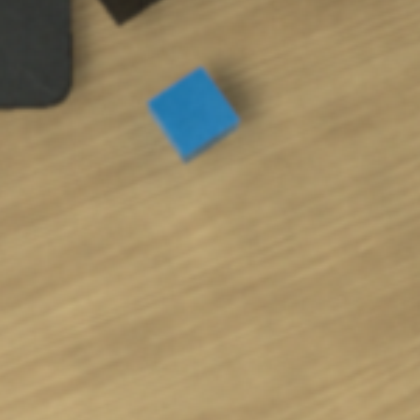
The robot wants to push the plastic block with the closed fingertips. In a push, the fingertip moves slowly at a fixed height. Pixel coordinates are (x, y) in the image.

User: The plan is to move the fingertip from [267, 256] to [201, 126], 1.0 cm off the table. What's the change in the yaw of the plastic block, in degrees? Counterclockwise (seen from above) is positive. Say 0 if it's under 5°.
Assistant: 0
